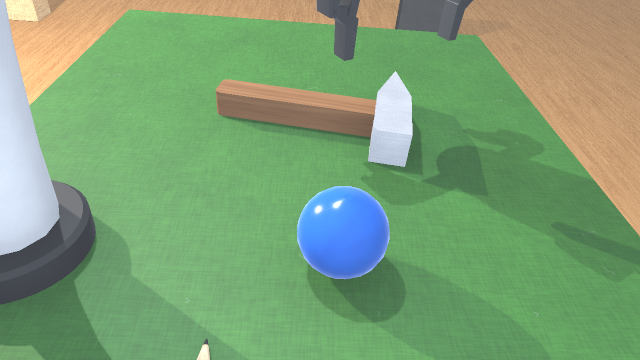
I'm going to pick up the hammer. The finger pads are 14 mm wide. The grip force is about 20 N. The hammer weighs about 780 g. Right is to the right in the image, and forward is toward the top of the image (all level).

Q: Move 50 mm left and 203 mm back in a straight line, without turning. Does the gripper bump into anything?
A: No
